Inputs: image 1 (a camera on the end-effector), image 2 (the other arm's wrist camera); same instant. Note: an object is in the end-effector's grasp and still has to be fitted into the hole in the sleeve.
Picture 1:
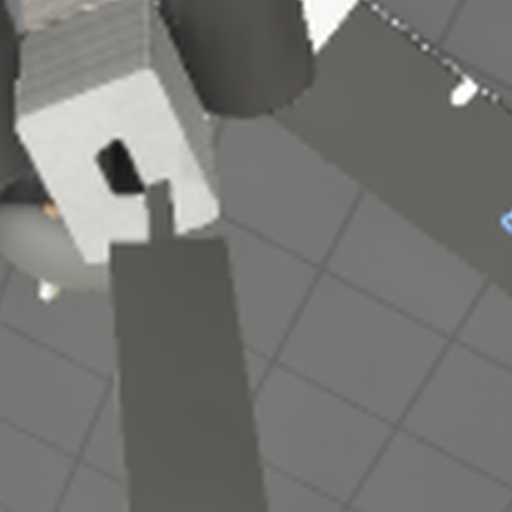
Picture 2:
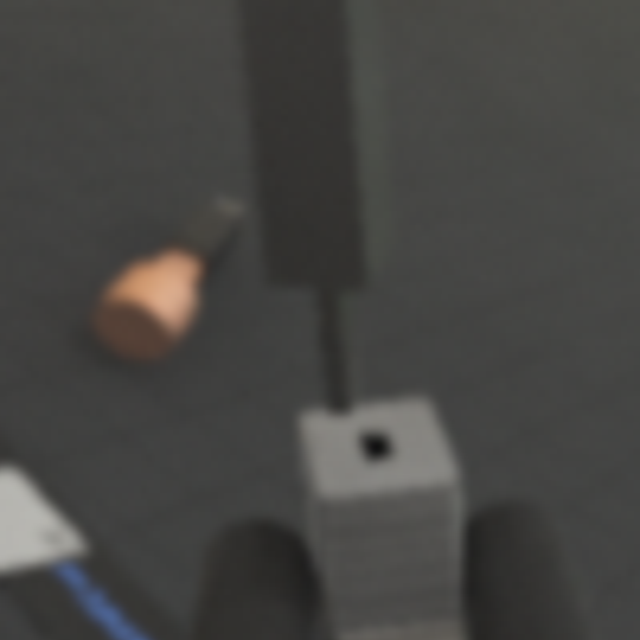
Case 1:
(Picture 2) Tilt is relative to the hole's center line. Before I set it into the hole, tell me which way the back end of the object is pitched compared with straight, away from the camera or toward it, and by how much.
Away from the camera by 2°
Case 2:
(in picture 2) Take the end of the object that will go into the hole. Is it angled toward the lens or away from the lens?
Toward the lens
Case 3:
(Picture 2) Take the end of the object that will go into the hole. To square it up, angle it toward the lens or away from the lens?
Away from the lens
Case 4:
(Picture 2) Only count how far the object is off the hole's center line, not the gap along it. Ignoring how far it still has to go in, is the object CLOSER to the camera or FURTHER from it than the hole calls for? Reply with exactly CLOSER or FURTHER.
FURTHER
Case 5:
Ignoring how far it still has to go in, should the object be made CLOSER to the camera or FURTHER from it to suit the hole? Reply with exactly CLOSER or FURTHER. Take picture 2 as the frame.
CLOSER
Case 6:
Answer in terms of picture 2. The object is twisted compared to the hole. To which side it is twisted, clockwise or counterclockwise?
Clockwise
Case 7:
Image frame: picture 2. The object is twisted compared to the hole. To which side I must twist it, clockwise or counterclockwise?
Counterclockwise
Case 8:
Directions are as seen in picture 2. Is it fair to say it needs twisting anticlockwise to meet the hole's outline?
Yes
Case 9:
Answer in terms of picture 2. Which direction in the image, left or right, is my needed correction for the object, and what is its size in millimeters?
Right, 2.4 mm
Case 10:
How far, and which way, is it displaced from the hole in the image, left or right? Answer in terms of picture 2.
2.4 mm left
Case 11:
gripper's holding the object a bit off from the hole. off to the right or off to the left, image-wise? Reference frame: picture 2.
to the left
